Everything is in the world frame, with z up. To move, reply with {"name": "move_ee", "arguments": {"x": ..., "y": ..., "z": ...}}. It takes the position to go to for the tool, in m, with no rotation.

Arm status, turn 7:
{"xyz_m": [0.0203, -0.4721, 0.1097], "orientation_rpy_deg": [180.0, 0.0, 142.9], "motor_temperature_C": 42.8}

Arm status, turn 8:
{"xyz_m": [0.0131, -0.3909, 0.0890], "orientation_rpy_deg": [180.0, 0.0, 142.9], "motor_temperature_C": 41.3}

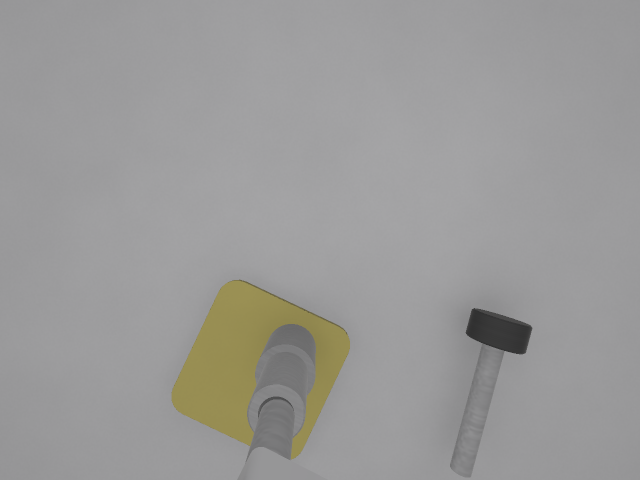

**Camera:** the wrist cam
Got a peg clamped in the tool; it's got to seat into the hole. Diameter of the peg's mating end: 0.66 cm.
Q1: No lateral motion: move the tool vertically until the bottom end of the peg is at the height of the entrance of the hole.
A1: {"name": "move_ee", "arguments": {"x": 0.0131, "y": -0.3909, "z": 0.0802}}
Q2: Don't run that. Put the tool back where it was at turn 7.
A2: {"name": "move_ee", "arguments": {"x": 0.0203, "y": -0.4721, "z": 0.1097}}
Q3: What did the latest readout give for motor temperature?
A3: 41.3 C
